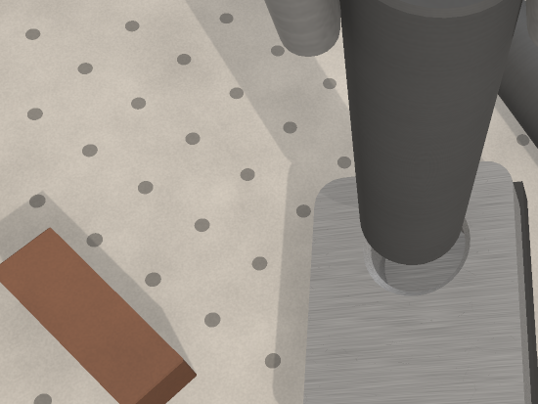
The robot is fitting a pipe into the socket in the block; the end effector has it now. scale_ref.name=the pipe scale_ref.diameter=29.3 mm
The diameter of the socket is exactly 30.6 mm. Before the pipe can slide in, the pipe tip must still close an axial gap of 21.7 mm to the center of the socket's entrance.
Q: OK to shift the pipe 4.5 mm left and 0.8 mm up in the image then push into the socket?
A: Not yet. Swing the pipe's tail end 17° left and 3° up in the image, pivoting on its leading end. Then make that move, and push it straight in.
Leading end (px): (411, 216)
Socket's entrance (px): (415, 243)
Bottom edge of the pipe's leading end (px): (410, 265)
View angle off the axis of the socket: 27°
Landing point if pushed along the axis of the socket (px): (429, 244)
